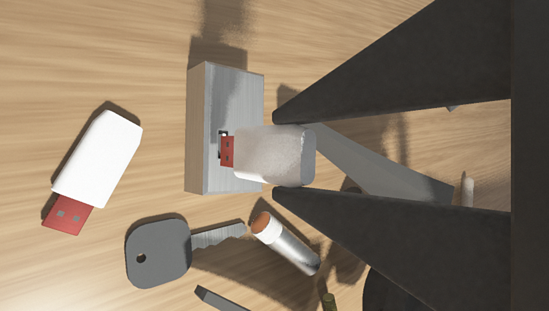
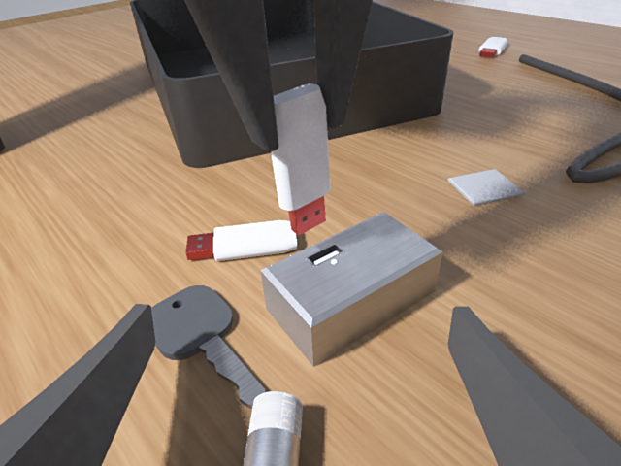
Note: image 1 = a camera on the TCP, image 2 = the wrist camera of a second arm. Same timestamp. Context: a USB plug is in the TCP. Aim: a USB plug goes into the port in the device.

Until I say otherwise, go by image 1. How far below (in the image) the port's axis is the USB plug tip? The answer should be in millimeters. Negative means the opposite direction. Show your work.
Tip at (225, 150), port at (223, 144)
Gap along the axis ≈ 11.2 mm
Pushed straight in, it lands at (212, 151)
Its miss has a component of 6.2 px down in the image
Scale that way ≈ 2.32 px/mm
Offset = 6.2 / 2.32 = 2.7 mm
Answer: 2.7

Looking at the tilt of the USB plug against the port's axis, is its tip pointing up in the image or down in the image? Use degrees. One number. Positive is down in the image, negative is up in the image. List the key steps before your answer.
Tip at (225, 150)
30 mm back along its center line: (271, 154)
If it were straight, that would be at (271, 149)
The difference has a component of 4.9 px down in the image
At about 3.11 px/mm, that's 4.9 / 3.11 = 1.6 mm
Its back end leans asin(1.6 / 30) = 3° that way, so its tip points up in the image
Answer: -3

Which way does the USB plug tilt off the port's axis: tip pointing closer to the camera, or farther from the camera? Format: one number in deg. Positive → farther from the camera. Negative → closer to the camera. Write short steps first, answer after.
Tip at (225, 150)
30 mm back along its center line: (271, 154)
If it were straight, that would be at (271, 149)
The difference has a component of 0.3 px closer to the camera
At about 2.46 px/mm, that's 0.3 / 2.46 = 0.1 mm
Its back end leans asin(0.1 / 30) = 0° that way
Answer: 0

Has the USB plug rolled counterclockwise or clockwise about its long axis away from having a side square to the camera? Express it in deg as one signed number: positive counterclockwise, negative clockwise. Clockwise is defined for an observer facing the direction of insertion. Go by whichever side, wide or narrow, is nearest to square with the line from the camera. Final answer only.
3

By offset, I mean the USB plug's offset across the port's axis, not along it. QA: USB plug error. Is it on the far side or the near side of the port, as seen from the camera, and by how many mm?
Near side, 5.3 mm

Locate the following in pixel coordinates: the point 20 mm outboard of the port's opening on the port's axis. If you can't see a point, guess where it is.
(248, 142)

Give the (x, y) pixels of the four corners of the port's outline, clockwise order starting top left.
(218, 130), (228, 130), (227, 158), (217, 158)

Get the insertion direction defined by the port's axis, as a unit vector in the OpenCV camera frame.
[-0.63, 0.00, 0.77]

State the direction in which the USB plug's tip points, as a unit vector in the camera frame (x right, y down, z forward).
[-0.63, -0.05, 0.77]

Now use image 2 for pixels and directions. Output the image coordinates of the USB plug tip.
(308, 225)

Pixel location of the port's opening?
(325, 254)

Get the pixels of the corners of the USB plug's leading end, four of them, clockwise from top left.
(290, 230), (318, 215), (326, 221), (298, 236)

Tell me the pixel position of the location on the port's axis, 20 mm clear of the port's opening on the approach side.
(324, 208)

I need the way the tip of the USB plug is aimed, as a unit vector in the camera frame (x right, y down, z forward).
[0.08, 0.76, 0.65]

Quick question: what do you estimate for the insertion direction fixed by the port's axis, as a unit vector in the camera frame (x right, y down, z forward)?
[0.04, 0.78, 0.62]

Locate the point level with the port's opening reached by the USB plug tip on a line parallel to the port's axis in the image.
(309, 250)

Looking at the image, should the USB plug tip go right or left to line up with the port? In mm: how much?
Right, 5.4 mm
